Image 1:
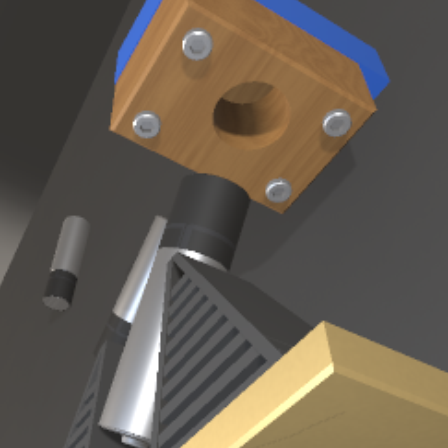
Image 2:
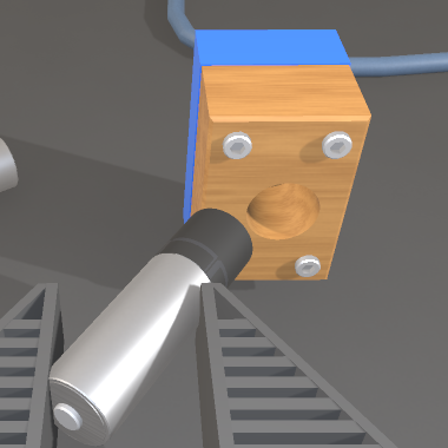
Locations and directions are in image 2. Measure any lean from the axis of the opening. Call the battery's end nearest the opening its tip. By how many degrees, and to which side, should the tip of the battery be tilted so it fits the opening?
31° to the left
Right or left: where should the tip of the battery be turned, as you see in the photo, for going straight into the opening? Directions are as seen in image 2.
left
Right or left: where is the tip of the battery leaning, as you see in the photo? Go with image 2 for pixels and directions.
right
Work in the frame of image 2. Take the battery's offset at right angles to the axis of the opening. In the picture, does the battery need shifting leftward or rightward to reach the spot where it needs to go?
It needs shifting rightward.
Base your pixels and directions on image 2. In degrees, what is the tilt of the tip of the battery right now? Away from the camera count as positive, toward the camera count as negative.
+11°
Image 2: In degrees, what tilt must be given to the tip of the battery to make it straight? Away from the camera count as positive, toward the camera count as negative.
-11°
